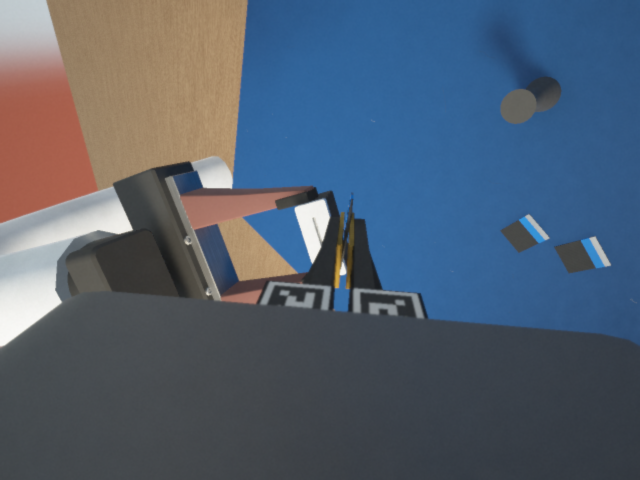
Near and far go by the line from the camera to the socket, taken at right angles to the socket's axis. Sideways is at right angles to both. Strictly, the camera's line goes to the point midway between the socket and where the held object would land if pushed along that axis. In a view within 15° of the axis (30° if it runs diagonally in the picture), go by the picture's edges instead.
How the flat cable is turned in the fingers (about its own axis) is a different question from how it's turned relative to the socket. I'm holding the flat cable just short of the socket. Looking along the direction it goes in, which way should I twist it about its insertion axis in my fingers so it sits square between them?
Counterclockwise
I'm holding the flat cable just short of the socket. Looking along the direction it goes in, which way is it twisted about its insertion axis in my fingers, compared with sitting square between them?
Clockwise
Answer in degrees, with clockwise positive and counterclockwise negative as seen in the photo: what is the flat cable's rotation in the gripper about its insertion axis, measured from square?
+7°
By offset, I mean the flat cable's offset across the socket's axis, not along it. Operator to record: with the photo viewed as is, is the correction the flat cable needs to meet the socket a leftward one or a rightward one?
Leftward
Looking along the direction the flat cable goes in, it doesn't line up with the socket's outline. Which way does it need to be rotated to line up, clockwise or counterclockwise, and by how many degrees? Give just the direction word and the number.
counterclockwise 27
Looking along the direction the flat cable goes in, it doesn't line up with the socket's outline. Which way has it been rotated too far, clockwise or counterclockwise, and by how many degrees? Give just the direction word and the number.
clockwise 27
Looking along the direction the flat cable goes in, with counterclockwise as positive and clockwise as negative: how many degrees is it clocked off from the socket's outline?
-27°
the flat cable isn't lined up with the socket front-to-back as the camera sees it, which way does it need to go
back, away from the camera
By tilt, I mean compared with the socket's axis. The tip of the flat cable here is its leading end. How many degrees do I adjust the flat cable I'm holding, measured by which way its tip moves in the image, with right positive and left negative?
6°
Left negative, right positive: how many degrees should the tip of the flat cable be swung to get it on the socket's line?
6°
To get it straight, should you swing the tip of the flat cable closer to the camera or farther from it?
farther
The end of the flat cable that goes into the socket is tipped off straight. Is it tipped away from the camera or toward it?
toward
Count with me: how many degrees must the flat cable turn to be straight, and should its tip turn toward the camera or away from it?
5 degrees, away from the camera.
